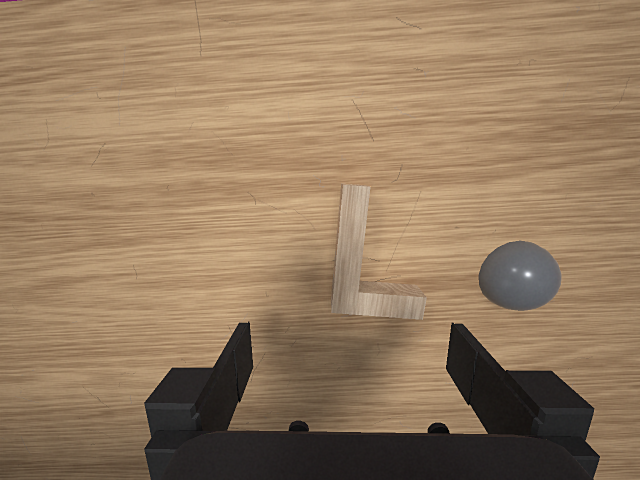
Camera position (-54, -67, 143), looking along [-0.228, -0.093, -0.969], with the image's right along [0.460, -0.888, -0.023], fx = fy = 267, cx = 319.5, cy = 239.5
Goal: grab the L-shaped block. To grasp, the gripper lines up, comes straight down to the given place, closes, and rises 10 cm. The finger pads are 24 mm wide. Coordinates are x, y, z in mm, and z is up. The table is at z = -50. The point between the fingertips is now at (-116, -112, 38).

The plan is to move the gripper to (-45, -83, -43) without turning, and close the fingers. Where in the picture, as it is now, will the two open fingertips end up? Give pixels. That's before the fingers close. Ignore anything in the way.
(288, 171) and (419, 170)

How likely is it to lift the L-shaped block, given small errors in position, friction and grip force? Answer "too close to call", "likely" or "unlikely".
too close to call

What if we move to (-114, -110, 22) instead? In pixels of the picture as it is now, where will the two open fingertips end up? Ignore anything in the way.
(258, 320) and (433, 321)
